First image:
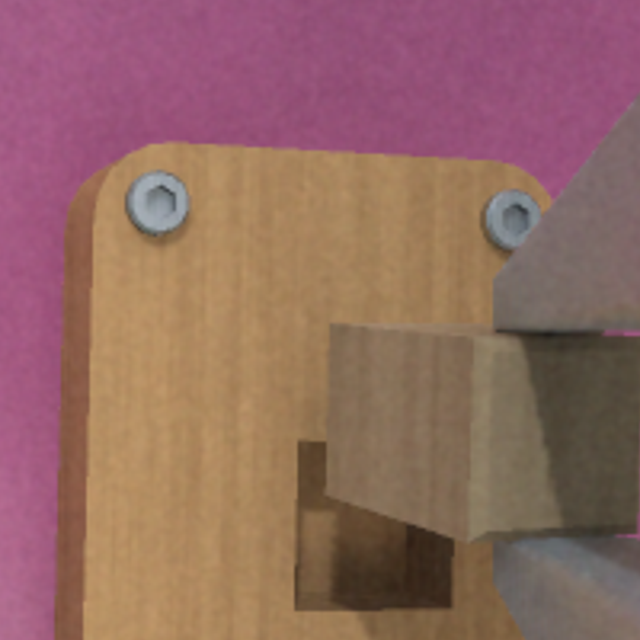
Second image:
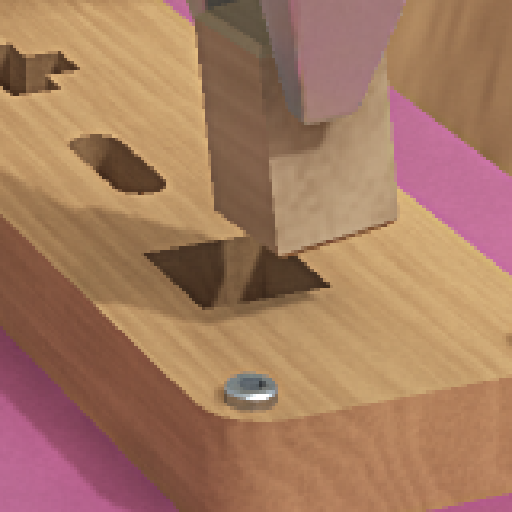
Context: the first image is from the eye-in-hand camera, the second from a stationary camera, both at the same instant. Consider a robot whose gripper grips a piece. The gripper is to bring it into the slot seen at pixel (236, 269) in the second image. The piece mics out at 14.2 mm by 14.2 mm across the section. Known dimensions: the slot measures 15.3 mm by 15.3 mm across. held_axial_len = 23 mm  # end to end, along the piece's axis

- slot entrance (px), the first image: (376, 526)
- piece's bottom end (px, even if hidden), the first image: (397, 407)
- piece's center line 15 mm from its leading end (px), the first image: (499, 426)
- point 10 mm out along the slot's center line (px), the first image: (422, 540)
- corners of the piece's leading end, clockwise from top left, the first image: (333, 334), (463, 333), (459, 477), (330, 482)
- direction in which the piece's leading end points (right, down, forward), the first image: [-0.33, -0.06, 0.94]
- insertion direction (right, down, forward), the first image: [-0.22, 0.00, 0.98]
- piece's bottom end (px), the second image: (306, 222)
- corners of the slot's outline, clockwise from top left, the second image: (142, 253), (268, 231), (332, 286), (203, 309)
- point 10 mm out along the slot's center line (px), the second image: (239, 183)
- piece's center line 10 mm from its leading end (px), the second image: (298, 133)
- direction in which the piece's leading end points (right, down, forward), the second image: [0.09, 0.83, 0.55]
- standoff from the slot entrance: 9.7 mm
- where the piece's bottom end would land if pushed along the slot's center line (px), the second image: (303, 307)
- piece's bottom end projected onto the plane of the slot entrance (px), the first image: (354, 402)
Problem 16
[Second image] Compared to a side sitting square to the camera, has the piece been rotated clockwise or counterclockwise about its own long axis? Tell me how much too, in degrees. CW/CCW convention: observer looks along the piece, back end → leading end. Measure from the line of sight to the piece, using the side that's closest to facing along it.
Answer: 26° counterclockwise
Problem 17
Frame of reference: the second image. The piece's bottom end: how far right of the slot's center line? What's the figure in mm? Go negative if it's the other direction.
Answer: 7.3
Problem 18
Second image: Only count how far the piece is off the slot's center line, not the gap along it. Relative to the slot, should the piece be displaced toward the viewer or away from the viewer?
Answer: Away from the viewer
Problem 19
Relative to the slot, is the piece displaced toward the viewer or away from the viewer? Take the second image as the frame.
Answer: Toward the viewer
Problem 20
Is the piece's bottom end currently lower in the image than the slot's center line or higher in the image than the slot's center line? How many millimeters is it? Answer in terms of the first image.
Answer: 10.5 mm higher
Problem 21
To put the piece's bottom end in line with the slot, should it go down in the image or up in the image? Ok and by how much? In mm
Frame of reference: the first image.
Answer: 10.5 mm down
